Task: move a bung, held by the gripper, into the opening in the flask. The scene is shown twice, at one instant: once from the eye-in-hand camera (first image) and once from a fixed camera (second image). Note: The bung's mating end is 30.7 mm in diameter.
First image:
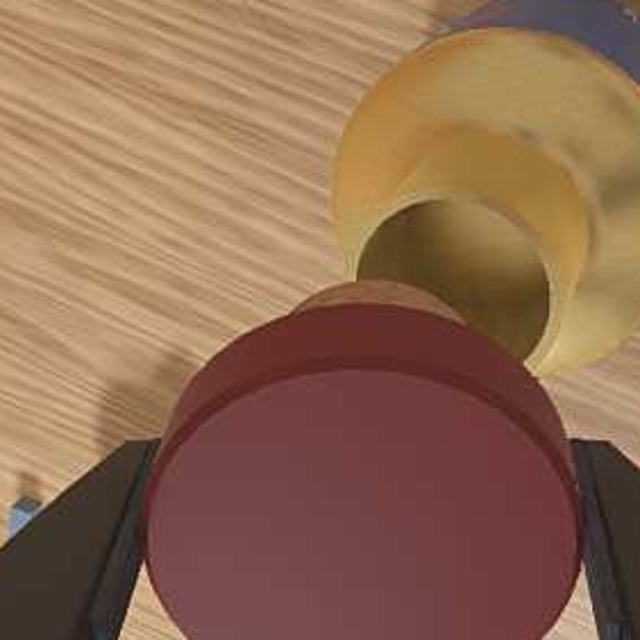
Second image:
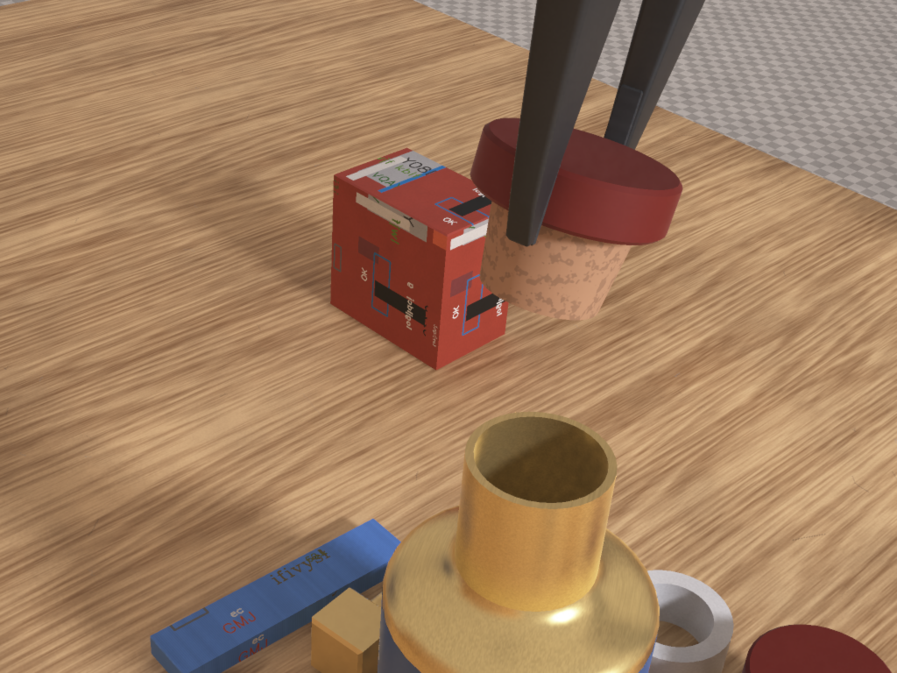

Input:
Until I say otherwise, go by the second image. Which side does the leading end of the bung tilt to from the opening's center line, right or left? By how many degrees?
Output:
9.7° left

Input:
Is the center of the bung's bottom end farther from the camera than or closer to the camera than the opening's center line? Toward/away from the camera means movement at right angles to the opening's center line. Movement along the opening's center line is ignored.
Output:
Farther

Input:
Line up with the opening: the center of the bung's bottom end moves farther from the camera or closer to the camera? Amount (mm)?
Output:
2.1 mm closer

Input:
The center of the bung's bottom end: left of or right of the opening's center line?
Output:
Left

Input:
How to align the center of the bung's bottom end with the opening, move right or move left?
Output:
Right

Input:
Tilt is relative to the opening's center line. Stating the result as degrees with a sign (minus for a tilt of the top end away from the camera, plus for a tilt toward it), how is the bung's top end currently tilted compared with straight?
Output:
-12.3°

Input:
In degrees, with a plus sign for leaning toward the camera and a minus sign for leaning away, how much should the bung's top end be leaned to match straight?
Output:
+12.3°
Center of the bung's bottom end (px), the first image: [373, 378]
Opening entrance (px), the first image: [451, 294]
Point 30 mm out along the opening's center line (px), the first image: [400, 375]
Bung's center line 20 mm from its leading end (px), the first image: [367, 478]
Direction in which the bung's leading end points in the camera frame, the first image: [0.00, -0.43, 0.90]
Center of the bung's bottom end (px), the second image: [539, 292]
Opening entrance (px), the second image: [540, 457]
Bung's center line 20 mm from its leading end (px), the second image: [567, 206]
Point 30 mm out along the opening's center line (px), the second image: [556, 352]
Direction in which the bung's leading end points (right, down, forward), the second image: [-0.26, 0.89, 0.38]
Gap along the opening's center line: 43.3 mm
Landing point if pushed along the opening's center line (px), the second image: [518, 449]
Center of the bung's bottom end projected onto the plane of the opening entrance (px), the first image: [453, 259]

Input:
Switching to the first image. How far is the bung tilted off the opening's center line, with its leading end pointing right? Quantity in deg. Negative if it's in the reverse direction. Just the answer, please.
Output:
-14.6

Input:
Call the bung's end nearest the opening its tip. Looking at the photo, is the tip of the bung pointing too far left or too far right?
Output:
It's pointing too far left.

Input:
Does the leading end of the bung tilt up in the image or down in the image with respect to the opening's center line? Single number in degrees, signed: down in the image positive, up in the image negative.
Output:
-5.4

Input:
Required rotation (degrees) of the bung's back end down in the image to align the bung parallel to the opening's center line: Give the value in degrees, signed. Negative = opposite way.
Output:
-5.4
